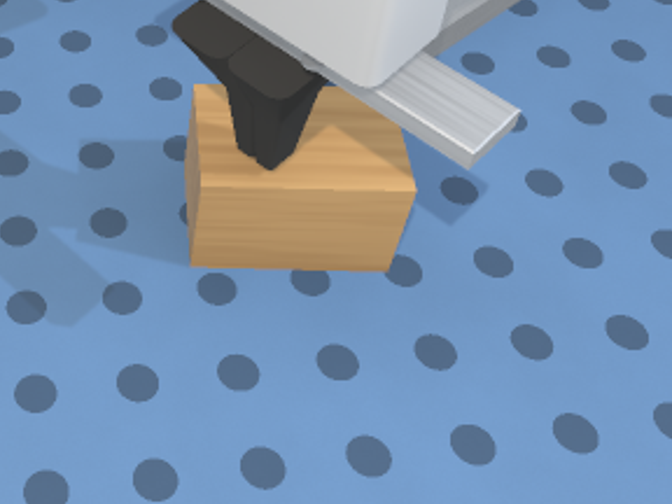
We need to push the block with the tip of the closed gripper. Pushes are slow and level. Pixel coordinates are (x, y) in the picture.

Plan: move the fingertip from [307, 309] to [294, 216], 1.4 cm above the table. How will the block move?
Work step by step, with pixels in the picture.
In the picture, it goes mostly up.
The center of mass is at [290, 177]. Projected to the push's height, it's at [288, 186].
The push's line passes through the center of mass.
Pushing up, through the center of mass, slides it with almost no turn.
Answer: It slides along with almost no turn.
